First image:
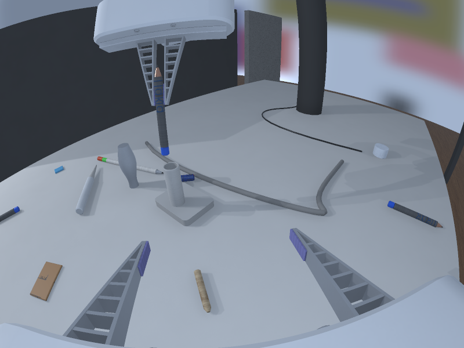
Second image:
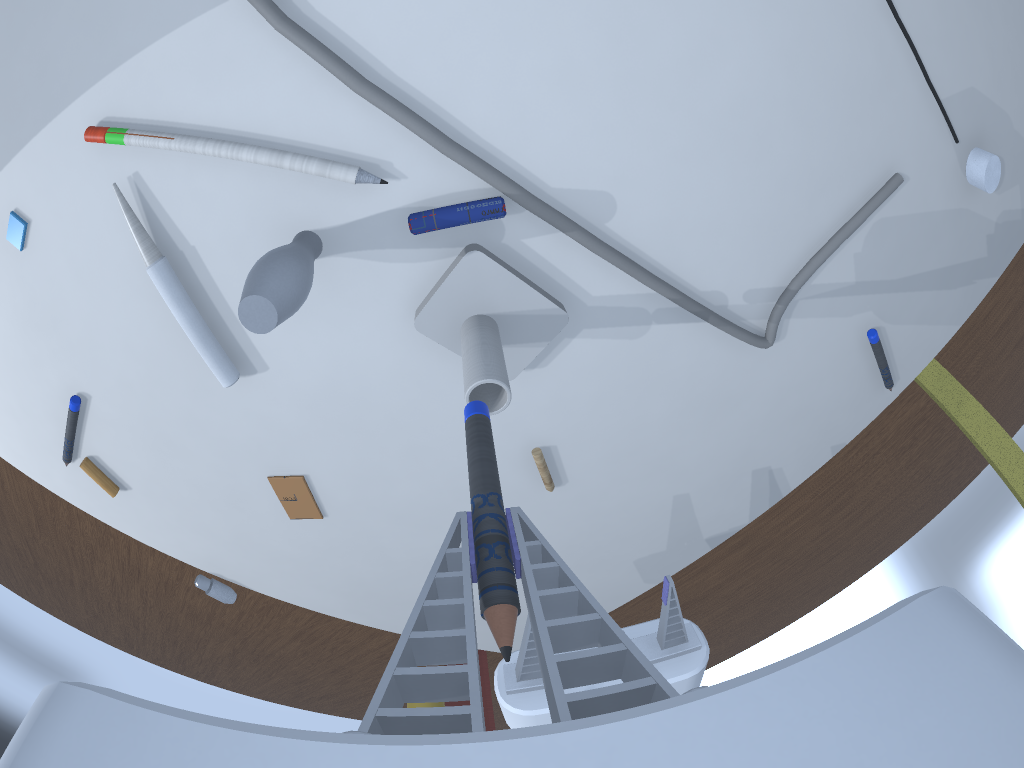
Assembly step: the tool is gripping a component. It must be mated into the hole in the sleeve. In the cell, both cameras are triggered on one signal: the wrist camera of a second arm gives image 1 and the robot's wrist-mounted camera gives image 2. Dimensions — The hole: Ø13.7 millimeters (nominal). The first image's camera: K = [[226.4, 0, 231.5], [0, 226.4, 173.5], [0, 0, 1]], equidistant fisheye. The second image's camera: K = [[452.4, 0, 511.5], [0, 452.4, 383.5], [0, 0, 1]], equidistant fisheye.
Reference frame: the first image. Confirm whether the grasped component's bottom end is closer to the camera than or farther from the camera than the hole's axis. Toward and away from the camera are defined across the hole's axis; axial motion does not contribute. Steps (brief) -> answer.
The first image: leading end at (165, 154), hole at (170, 165)
The second image: leading end at (476, 409), hole at (488, 398)
Let g be the gap along the axis, d the offset away from the first image's camera, and s the offset to the right in the first image
s ≈ -3.2 mm
In the first image it looks 11.9 mm out along the axis: 0.87 g + 0.5 d = 11.9
In the second image it looks 3.0 mm out along the axis: 0.64 g - 0.75 d - 0.18 s = 3.0
Solving: g = 10.4 mm, d = 5.7 mm
=> Farther
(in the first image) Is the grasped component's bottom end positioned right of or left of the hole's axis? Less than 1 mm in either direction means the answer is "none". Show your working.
Leading end at (165, 154), hole at (170, 165)
Gap along the axis ≈ 10.5 mm
Pushed straight in, it lands at (167, 163)
Its miss has a component of 3.1 px left
Scale that way ≈ 0.99 px/mm
Offset = 3.1 / 0.99 = 3.1 mm
=> Left
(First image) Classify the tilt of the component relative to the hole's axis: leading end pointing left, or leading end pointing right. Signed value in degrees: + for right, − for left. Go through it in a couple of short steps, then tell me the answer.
Leading end at (165, 154)
50 mm back along its center line: (160, 104)
If it were straight, that would be at (158, 106)
The difference has a component of 2.2 px right
At about 1.09 px/mm, that's 2.2 / 1.09 = 2.0 mm
Its tail end leans asin(2.0 / 50) = 2° that way, so its leading end points left
=> -2
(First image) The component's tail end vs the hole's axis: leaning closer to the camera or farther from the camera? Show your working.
If it were straight, the component would be seen about 63° from end-on
It's seen about 70° from end-on
Its tail end leans 70 - 63 = 7° farther from the camera, so its leading end points closer to the camera
=> Farther
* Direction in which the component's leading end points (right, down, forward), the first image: [0.01, 0.90, 0.44]
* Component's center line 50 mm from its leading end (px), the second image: (489, 521)
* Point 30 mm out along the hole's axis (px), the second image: (496, 460)
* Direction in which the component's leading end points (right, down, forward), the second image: [-0.13, -0.50, 0.86]
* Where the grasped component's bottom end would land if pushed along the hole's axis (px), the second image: (474, 389)
